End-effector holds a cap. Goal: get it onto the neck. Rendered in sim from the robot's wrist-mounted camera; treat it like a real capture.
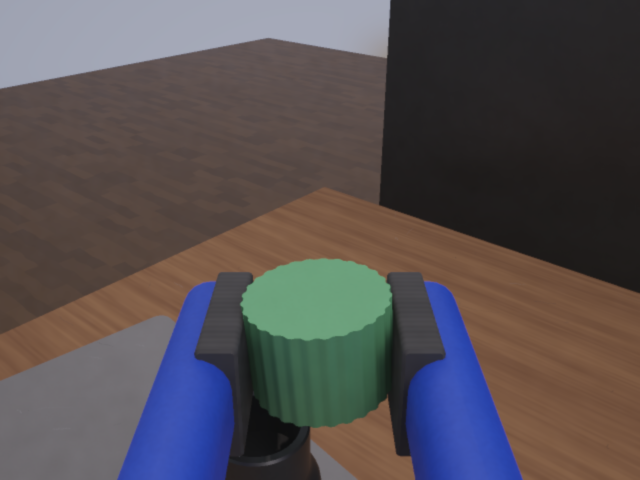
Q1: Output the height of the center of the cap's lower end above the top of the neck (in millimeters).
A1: 12.4 mm
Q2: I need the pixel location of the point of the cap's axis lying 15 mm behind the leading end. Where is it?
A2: (317, 307)
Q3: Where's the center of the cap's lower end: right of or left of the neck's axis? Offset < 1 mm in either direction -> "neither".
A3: right
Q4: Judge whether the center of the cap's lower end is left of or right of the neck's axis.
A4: right
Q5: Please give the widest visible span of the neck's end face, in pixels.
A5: 105 px
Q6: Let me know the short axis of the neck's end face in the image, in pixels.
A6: 75 px
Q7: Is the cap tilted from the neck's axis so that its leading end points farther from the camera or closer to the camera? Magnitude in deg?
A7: closer, 1°
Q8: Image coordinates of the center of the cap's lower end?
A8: (322, 377)
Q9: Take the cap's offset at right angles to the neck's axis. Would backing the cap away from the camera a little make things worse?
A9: No
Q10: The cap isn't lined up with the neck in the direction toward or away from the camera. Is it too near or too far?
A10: Too near
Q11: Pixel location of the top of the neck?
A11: (258, 424)
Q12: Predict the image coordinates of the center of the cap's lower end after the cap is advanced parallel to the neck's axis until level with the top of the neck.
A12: (322, 428)
